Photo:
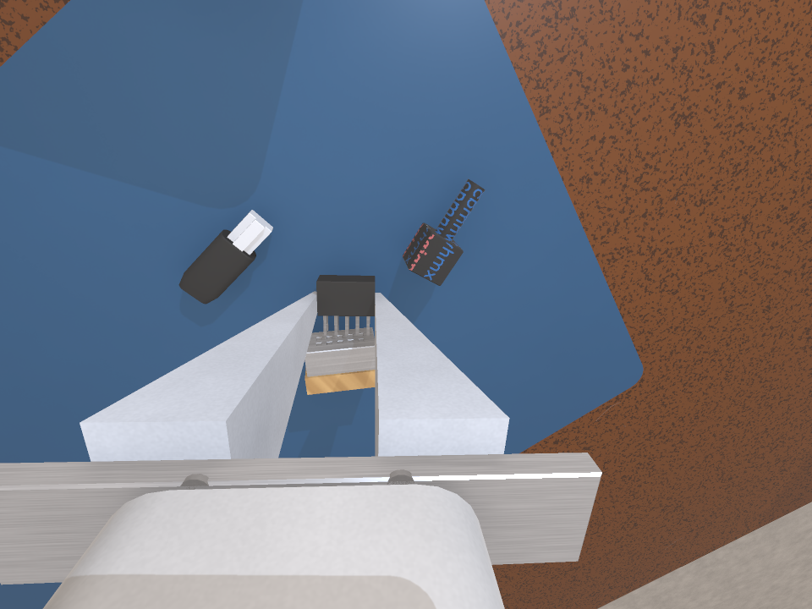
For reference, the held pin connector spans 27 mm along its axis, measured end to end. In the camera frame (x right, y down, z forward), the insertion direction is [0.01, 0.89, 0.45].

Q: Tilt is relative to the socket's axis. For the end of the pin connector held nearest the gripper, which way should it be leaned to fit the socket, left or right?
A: left
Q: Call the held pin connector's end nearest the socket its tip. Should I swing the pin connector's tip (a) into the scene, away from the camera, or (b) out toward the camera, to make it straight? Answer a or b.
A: a
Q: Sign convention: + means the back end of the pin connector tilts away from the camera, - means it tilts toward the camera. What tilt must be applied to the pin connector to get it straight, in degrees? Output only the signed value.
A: -6
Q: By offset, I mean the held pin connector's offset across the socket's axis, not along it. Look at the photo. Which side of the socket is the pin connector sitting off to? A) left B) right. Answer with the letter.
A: B
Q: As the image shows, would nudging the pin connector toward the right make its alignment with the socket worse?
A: Yes
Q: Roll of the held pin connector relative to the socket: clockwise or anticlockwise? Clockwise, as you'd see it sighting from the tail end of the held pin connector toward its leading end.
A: clockwise
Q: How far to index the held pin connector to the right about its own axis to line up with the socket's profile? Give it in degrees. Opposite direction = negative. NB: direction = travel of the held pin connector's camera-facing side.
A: 5
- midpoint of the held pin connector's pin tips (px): [347, 332]
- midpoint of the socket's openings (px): [339, 339]
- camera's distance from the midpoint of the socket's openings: 19.1 cm
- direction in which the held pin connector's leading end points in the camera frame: [-0.04, 0.94, 0.34]
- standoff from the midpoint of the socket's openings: 2.8 mm
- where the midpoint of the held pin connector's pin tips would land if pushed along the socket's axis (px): [347, 337]
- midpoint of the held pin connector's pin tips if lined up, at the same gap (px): [339, 334]
